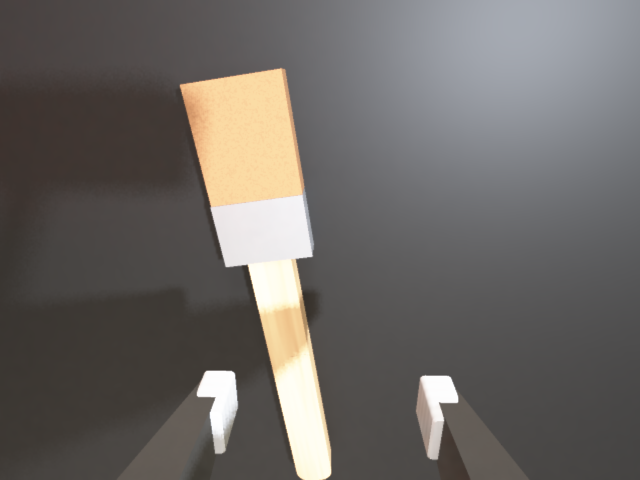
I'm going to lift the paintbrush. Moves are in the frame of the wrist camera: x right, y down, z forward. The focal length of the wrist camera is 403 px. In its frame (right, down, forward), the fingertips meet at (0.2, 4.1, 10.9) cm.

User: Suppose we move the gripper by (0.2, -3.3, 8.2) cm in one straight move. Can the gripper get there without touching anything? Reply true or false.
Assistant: false

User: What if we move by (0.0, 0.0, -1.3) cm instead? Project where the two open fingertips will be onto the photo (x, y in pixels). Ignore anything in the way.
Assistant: (225, 410) and (431, 415)

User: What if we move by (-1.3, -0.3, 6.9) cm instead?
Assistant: (239, 325) and (350, 327)

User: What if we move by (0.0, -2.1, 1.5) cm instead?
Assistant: (246, 303) and (405, 306)

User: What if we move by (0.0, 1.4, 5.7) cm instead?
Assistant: (265, 373) and (384, 375)
